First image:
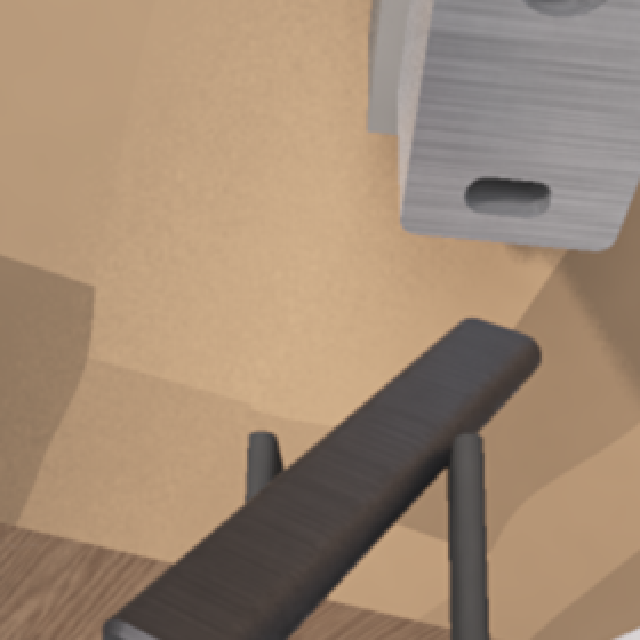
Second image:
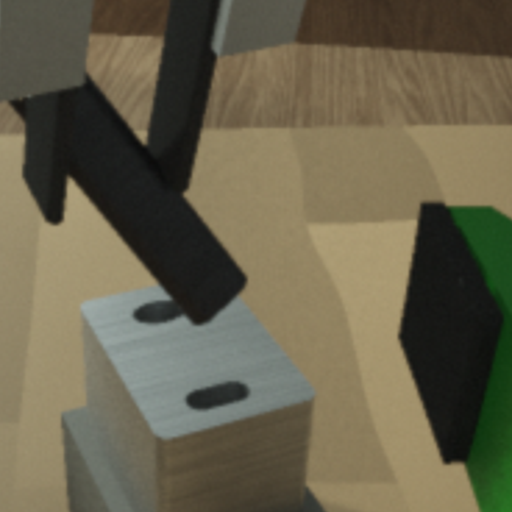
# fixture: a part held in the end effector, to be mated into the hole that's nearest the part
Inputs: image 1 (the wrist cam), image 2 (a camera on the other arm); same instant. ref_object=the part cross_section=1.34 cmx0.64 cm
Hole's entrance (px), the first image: (508, 197)
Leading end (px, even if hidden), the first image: (499, 344)
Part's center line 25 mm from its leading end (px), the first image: (417, 422)
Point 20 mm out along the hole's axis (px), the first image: (520, 285)
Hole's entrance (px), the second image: (217, 395)
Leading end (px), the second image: (221, 302)
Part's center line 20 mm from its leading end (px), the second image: (158, 224)
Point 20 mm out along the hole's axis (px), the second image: (220, 314)
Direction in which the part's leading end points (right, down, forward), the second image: [0.59, 0.72, 0.37]
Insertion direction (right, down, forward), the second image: [0.03, 0.87, 0.50]
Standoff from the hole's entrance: 27 mm
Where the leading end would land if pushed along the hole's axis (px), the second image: (217, 413)
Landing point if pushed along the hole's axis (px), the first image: (486, 224)
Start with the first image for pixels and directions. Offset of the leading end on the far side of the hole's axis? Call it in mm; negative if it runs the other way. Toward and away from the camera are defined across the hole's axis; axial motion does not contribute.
4
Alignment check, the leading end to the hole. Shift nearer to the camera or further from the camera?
Nearer
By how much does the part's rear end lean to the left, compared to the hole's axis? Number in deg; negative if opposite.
25
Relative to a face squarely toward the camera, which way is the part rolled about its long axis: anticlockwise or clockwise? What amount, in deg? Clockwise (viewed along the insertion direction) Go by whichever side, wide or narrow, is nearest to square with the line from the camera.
Anticlockwise, 32°
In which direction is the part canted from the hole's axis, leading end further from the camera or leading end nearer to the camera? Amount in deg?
Further, 24°
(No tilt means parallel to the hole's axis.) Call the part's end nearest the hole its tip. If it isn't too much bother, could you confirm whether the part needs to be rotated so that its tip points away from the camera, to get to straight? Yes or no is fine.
No
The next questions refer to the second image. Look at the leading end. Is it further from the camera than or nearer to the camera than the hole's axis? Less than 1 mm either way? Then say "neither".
Nearer
